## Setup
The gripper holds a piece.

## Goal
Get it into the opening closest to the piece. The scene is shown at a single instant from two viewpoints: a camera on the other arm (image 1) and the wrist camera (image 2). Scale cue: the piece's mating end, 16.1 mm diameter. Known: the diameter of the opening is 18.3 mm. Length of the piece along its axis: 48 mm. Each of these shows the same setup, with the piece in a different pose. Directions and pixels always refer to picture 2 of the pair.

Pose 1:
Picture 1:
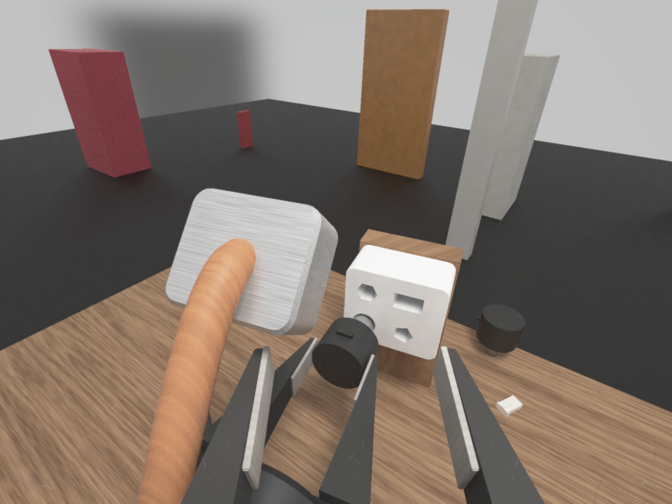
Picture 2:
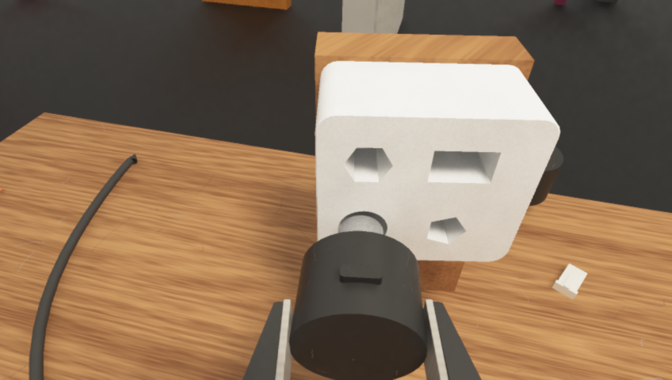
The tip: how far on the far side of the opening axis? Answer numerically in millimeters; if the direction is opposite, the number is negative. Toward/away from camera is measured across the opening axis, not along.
0.0

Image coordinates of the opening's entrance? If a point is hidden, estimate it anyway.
(362, 228)

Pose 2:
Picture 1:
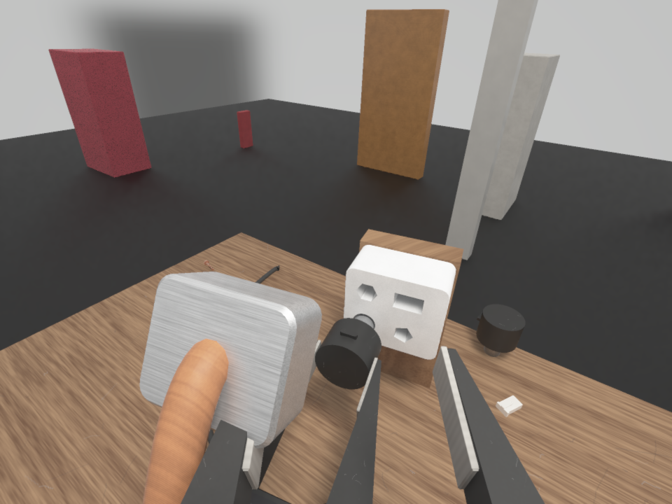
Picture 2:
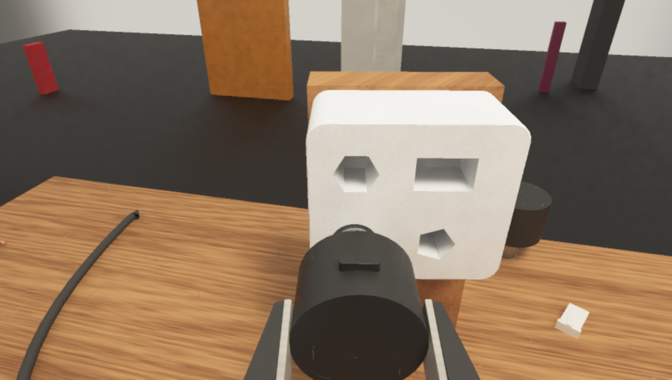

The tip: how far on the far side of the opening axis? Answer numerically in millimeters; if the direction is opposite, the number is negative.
-0.1

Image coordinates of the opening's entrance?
(354, 243)

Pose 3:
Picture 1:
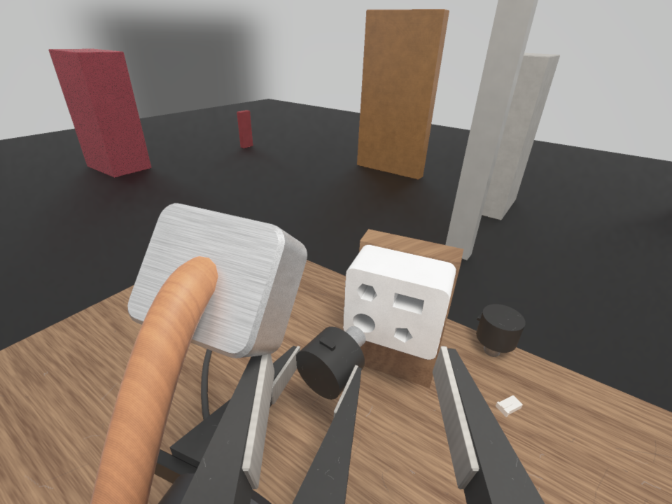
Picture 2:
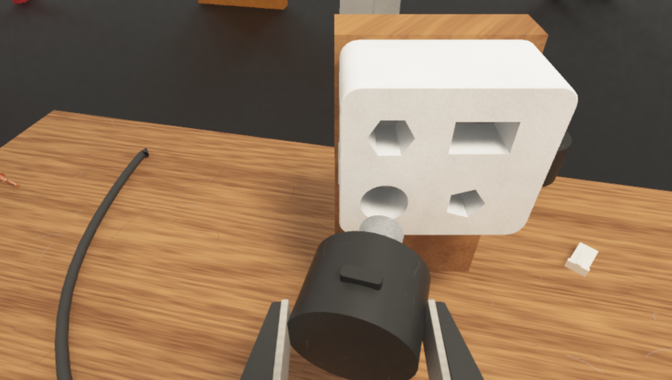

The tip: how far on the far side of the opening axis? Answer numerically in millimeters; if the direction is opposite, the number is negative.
2.7

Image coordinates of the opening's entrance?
(384, 203)

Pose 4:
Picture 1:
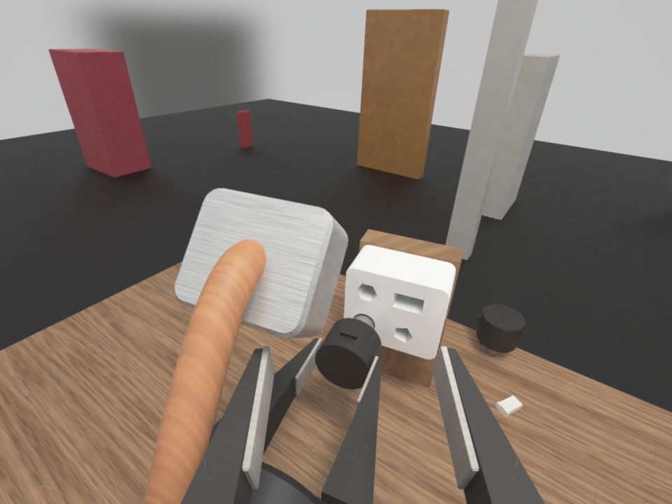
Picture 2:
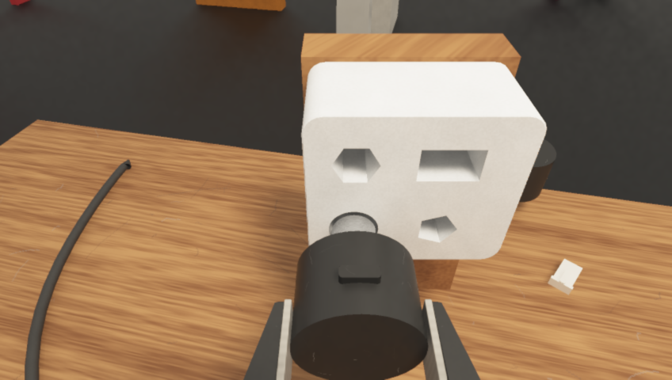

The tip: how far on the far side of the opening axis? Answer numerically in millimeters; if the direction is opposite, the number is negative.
0.0

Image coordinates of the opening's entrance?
(353, 229)
